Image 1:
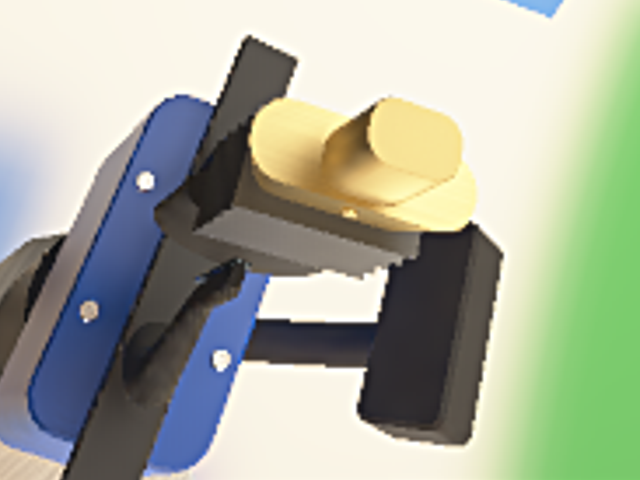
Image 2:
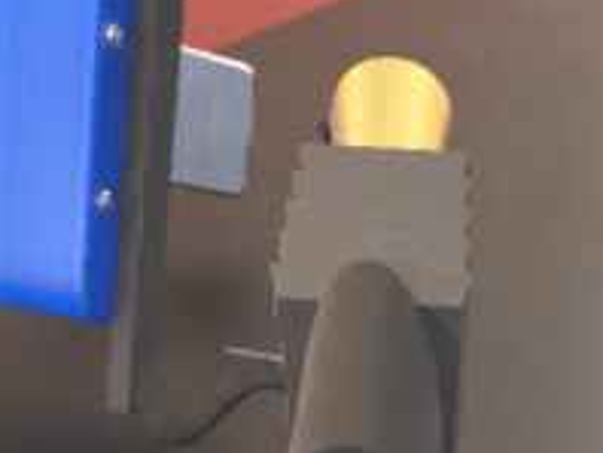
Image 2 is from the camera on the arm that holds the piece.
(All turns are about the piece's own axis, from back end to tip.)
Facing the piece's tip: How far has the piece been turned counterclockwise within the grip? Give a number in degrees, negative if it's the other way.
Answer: 6
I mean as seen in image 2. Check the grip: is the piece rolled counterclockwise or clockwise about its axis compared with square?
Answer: Clockwise
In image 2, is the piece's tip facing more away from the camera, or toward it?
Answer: Away
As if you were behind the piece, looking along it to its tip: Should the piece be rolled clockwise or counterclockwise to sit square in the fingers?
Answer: Counterclockwise
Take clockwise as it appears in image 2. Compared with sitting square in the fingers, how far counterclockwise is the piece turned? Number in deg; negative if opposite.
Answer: -6
